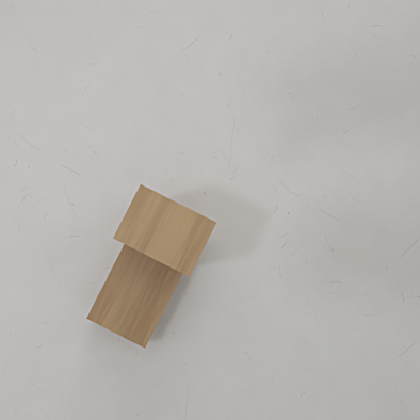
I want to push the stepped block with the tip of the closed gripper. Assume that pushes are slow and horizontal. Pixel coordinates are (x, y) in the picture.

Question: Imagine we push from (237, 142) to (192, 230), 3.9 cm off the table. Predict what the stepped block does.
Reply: It slides, and turns clockwise by about 5° (seen from above).
